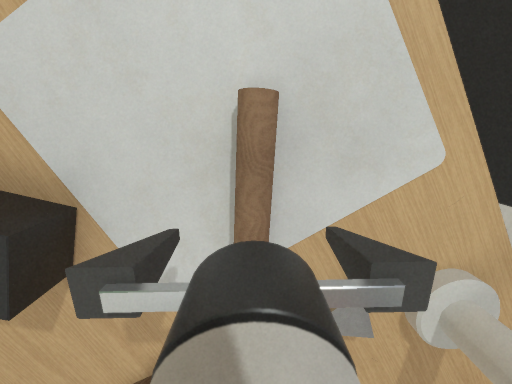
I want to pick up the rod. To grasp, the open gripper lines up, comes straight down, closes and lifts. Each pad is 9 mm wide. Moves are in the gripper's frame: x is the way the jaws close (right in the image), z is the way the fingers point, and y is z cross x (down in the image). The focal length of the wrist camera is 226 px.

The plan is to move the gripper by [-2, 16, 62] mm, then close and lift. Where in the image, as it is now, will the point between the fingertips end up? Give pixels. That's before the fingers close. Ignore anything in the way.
[250, 221]

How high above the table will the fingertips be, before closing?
3 mm

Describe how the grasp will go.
It's held firmly, and lifts cleanly.

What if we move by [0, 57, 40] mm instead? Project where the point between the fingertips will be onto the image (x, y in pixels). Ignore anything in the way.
[253, 269]
